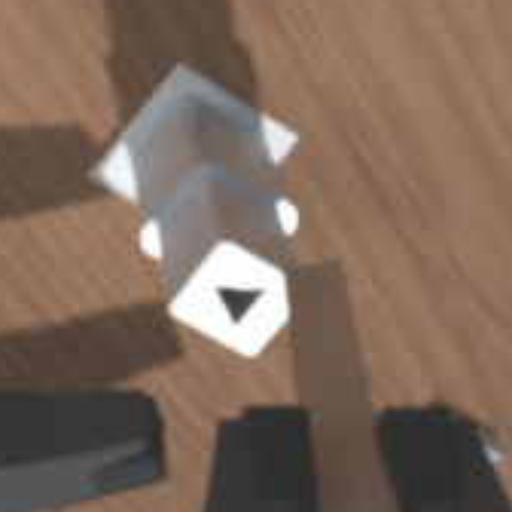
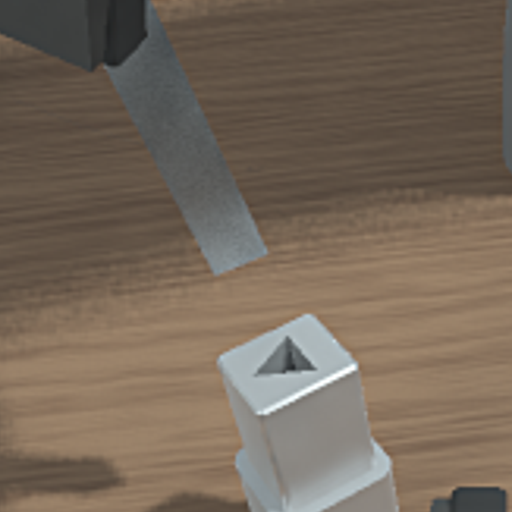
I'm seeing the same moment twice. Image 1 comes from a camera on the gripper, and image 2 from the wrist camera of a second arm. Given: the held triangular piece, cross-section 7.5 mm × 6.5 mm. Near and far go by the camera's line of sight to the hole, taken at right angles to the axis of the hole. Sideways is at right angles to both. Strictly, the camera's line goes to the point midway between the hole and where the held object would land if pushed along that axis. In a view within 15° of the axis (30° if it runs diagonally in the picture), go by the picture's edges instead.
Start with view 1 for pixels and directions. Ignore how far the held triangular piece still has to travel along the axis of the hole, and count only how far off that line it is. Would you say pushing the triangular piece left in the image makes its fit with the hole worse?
No
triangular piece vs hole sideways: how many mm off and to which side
9.9 mm, right
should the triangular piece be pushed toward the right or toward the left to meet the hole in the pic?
toward the left
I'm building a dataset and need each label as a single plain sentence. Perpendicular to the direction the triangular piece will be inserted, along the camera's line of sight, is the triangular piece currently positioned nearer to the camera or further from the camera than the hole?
It is positioned nearer to the camera.
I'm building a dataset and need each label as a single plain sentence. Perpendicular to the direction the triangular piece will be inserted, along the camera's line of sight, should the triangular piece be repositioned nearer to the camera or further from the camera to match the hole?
It should be repositioned further from the camera.
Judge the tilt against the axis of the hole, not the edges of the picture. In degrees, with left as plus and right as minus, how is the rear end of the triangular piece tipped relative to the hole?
+5°
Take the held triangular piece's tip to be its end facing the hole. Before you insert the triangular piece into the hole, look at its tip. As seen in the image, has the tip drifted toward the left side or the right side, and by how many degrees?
The right side, 5 degrees
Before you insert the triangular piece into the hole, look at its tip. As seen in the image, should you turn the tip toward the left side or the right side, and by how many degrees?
The left side, 5 degrees
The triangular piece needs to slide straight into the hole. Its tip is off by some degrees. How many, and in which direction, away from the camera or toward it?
7 degrees, away from the camera.
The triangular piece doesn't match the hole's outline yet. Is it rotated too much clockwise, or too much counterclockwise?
It's rotated too much counterclockwise.
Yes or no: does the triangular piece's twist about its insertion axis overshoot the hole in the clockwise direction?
No
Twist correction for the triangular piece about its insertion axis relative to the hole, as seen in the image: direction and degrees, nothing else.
clockwise 15°
